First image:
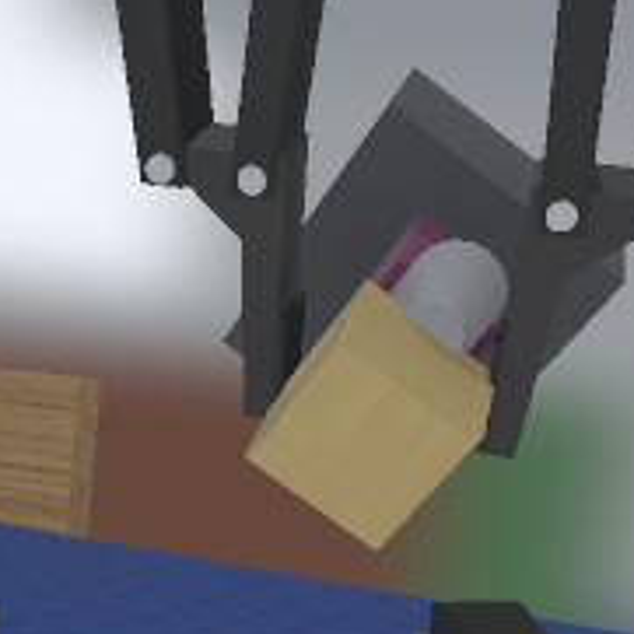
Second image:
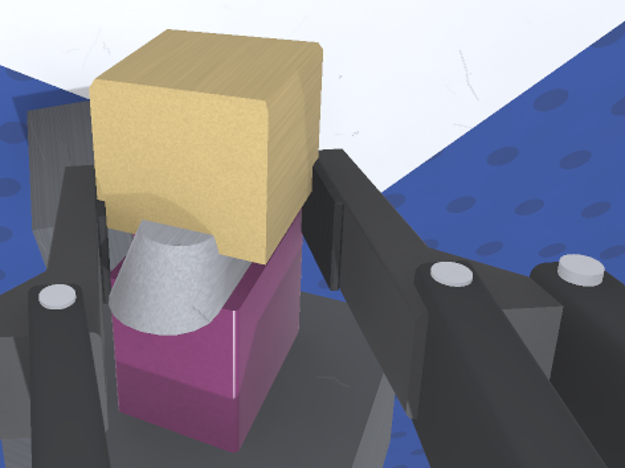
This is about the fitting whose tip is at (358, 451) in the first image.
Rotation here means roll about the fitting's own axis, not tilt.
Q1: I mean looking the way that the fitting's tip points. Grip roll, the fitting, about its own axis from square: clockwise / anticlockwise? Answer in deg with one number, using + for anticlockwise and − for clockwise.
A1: 30
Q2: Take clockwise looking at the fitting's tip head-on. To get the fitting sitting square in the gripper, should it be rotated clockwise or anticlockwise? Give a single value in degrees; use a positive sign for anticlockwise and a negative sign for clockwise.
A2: 30
